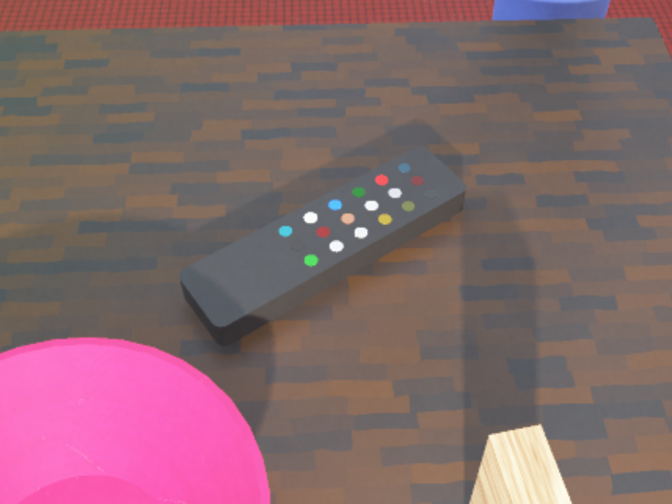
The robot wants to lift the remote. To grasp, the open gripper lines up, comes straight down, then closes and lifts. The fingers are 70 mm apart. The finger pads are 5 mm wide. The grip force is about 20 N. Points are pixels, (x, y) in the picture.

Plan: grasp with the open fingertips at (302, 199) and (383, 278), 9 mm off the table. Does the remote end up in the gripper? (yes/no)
yes
